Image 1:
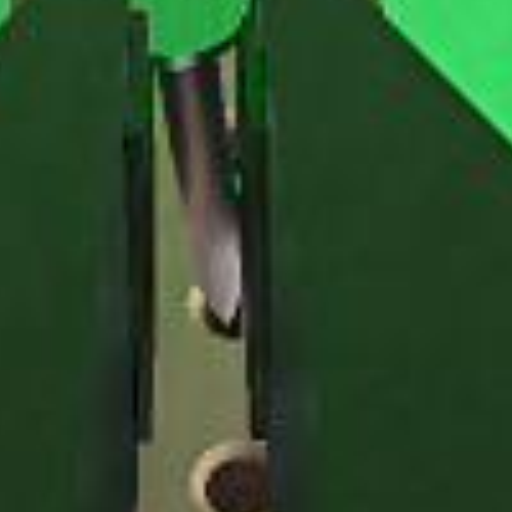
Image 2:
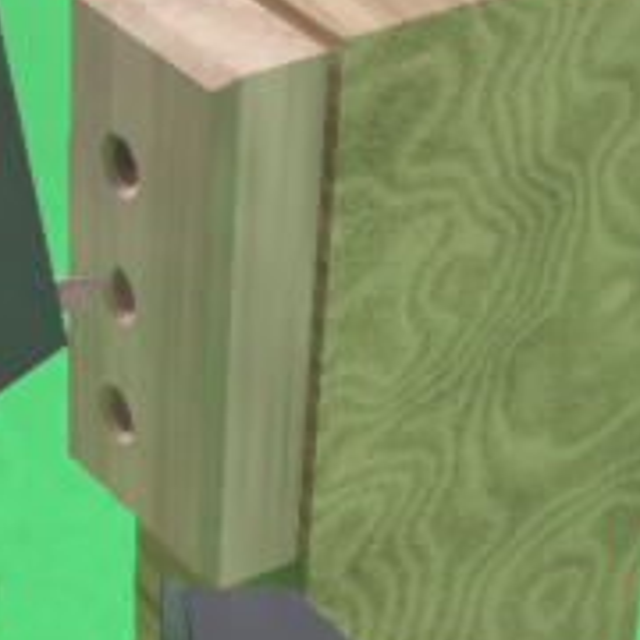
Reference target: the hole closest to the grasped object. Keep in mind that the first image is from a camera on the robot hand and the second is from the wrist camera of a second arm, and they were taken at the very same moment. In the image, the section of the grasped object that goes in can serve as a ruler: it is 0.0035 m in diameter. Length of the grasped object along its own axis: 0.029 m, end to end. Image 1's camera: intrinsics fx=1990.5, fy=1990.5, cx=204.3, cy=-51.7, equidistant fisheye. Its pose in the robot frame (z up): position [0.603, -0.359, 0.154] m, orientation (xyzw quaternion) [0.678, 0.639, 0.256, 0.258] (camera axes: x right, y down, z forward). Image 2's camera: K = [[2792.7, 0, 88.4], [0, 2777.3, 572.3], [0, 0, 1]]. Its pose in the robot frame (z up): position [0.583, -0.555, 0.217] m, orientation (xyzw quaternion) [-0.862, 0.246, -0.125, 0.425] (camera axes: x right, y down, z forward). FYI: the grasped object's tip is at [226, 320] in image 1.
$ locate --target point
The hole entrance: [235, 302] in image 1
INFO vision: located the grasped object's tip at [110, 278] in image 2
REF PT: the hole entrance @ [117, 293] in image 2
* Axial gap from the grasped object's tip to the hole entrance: 1 mm
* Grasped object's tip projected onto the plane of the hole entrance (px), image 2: [121, 275]
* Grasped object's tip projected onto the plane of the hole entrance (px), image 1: [227, 331]
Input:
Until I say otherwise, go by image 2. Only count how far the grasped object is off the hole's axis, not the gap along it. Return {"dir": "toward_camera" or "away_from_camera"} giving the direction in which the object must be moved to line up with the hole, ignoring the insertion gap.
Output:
{"dir": "away_from_camera"}
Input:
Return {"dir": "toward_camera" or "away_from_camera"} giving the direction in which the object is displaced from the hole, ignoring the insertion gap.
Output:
{"dir": "toward_camera"}
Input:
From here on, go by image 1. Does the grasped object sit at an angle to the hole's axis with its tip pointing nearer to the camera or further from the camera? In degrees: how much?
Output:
1° further
